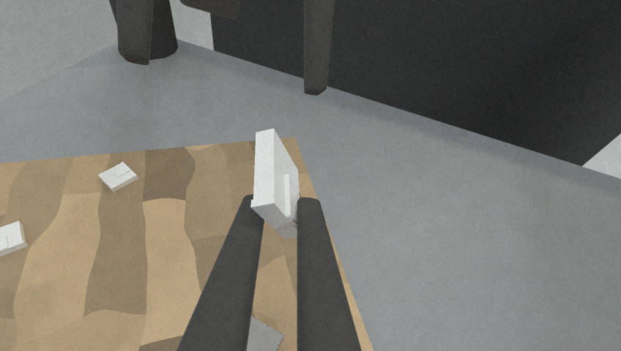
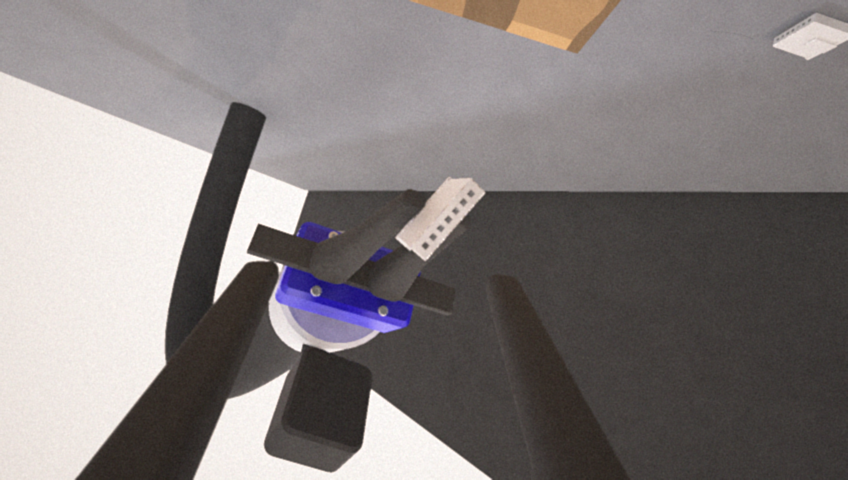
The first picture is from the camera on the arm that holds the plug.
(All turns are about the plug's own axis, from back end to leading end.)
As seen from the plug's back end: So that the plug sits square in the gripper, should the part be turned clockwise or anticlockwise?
Clockwise
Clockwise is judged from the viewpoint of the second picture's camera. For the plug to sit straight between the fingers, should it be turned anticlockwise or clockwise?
Anticlockwise
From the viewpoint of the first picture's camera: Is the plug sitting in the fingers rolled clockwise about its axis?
No
